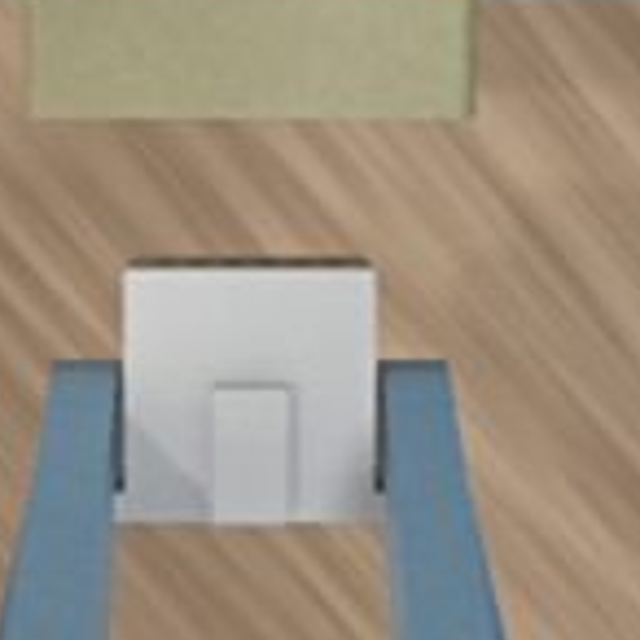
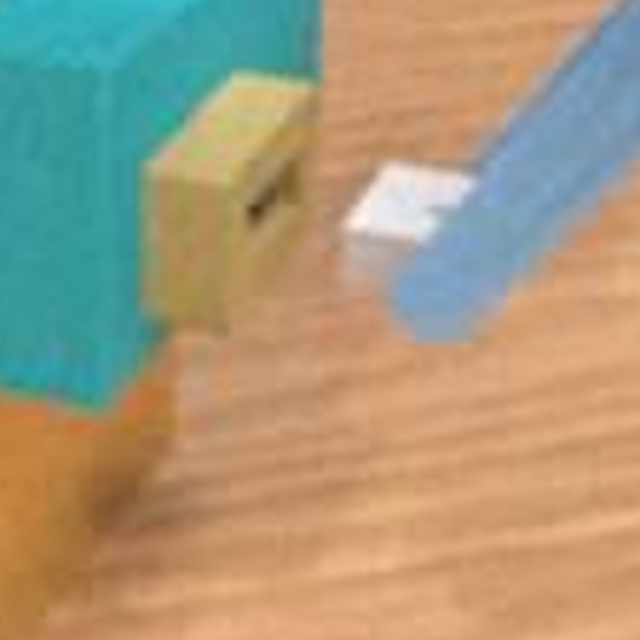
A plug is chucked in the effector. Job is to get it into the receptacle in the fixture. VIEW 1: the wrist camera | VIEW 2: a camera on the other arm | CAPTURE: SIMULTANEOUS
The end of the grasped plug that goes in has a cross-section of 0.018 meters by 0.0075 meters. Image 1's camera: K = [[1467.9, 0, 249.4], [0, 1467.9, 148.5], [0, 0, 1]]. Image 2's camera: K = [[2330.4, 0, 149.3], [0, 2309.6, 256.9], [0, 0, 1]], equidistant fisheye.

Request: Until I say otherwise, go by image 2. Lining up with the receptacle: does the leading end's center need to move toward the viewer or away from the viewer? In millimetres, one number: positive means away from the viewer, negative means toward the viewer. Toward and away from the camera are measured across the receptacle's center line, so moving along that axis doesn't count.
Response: 0.0
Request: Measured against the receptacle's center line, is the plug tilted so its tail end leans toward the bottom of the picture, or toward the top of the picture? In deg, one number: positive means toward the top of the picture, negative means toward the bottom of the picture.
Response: 0.0
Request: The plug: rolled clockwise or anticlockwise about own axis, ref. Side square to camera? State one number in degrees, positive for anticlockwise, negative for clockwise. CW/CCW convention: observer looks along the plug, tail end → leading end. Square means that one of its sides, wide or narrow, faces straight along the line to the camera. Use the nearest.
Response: 26.8
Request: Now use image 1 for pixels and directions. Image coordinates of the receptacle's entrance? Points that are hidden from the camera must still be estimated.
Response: (249, 114)
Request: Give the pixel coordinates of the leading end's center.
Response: (249, 261)
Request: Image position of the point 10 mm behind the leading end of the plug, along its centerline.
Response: (249, 395)
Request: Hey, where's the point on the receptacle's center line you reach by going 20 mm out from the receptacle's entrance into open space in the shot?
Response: (249, 383)
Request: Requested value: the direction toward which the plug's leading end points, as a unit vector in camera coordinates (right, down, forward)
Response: [0.00, -1.00, -0.04]
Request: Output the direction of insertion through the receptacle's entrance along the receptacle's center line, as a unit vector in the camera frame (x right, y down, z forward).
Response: [0.00, -1.00, -0.04]
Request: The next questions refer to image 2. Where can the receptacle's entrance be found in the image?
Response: (274, 207)
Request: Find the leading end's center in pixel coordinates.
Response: (363, 222)
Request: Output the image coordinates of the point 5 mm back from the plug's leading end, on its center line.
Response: (404, 230)
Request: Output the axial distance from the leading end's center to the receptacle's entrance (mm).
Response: 10.9
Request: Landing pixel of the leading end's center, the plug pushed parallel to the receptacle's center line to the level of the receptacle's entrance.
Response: (274, 207)
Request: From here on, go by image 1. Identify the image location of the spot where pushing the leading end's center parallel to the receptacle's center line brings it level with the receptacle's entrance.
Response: (249, 114)
